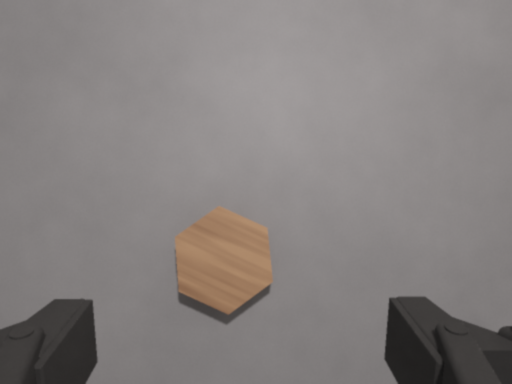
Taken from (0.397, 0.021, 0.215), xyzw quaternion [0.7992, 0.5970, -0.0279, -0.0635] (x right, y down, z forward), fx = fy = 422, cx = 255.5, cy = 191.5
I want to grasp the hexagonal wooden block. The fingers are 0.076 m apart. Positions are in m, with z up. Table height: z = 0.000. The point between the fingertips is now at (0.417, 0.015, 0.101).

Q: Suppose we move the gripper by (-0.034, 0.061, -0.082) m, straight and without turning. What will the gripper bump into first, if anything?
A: Nothing
